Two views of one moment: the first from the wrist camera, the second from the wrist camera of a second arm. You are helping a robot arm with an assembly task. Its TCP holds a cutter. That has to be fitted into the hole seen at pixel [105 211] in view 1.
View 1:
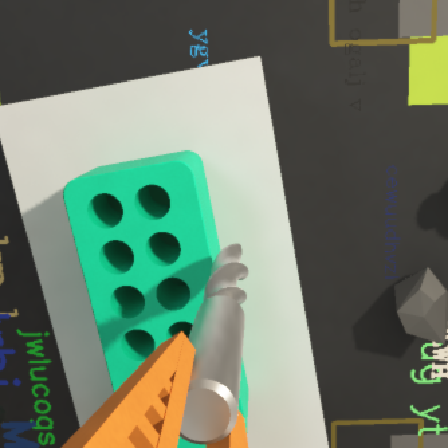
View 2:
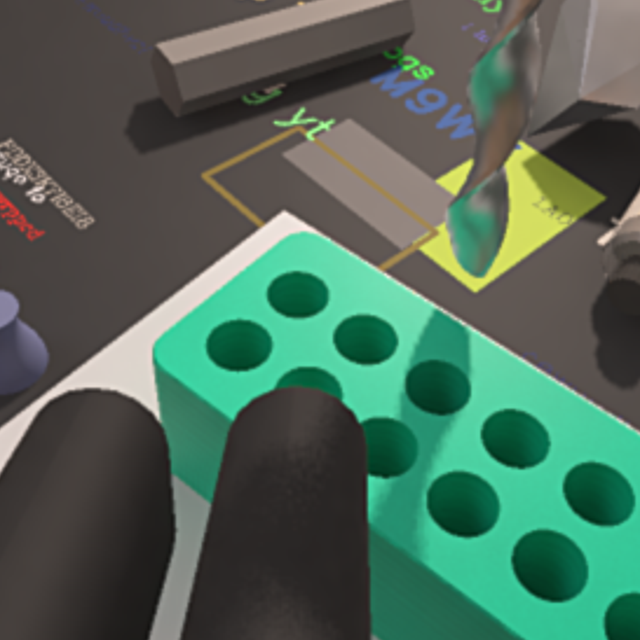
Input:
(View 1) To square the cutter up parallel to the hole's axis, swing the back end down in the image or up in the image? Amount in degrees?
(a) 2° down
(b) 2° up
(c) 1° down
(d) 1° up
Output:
a
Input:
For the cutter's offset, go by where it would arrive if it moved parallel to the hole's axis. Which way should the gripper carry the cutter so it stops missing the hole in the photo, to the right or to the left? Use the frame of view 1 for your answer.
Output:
It should carry it to the left.
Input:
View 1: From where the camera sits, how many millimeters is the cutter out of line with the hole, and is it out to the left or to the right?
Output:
40.2 mm, to the right
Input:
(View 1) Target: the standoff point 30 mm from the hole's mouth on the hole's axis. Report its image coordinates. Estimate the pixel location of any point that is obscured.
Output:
x=81, y=230
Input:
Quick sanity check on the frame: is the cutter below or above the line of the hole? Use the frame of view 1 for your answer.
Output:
Below
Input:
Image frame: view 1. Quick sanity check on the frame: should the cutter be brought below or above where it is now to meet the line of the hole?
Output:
Above
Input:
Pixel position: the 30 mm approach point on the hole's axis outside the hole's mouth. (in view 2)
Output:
x=237, y=218
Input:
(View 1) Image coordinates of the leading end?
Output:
x=232, y=259
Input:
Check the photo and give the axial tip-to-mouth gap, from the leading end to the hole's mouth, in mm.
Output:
7.5 mm
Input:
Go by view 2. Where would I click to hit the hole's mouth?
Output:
x=239, y=344
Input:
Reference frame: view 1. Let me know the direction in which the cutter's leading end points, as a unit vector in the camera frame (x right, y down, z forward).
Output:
[0.00, -0.23, 0.97]
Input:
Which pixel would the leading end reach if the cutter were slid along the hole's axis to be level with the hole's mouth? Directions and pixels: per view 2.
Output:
x=462, y=285
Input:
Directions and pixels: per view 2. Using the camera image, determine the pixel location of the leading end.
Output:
x=468, y=257
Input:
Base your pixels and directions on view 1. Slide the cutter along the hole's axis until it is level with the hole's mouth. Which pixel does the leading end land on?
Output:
x=233, y=253
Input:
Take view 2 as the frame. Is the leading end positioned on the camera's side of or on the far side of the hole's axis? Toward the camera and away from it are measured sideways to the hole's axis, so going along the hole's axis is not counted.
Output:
far side
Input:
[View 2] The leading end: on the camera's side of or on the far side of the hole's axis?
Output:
far side
